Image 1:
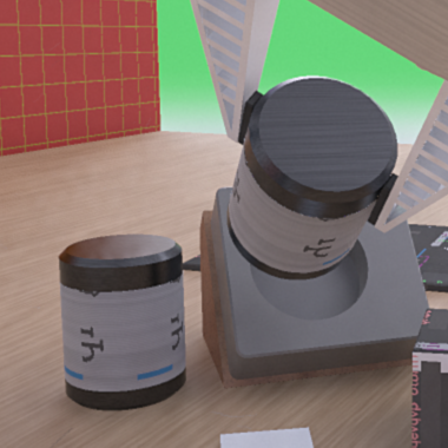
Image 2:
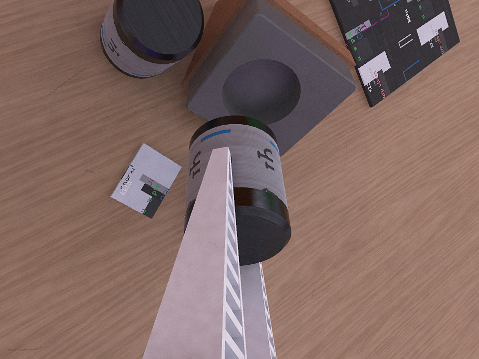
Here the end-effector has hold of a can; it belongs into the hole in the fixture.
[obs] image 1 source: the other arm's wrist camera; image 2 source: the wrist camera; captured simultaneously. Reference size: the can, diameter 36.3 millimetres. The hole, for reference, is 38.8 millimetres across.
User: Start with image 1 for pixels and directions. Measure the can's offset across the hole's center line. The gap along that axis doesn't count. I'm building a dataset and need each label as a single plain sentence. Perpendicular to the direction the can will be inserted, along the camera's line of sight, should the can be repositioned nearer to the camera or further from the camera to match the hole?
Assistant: It should be repositioned further from the camera.

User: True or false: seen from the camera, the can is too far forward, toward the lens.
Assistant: True

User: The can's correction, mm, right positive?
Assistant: 9.4 mm

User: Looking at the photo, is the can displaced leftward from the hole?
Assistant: Yes

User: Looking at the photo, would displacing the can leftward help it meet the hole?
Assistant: No
